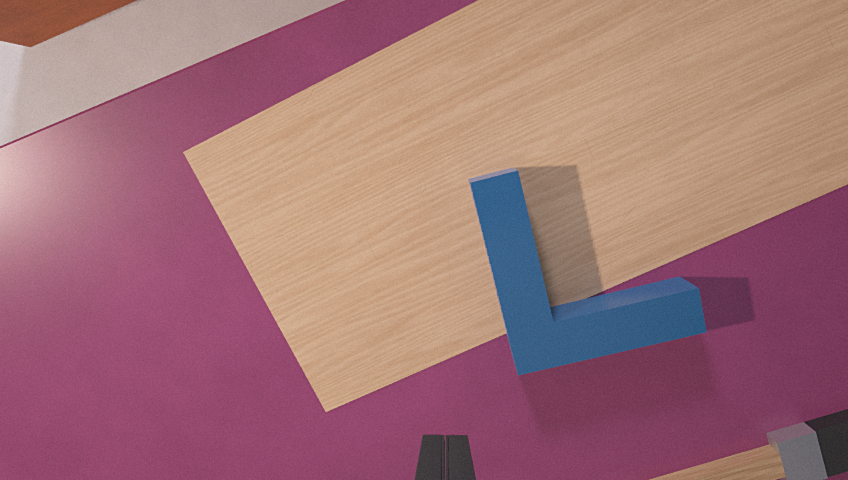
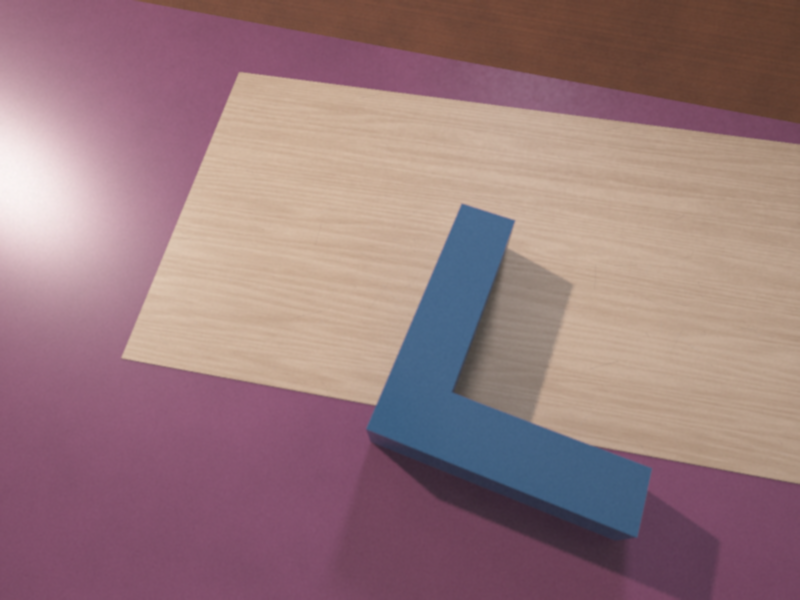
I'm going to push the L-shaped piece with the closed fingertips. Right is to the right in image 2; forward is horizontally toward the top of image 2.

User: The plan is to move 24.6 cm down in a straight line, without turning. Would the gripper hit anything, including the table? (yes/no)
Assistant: yes
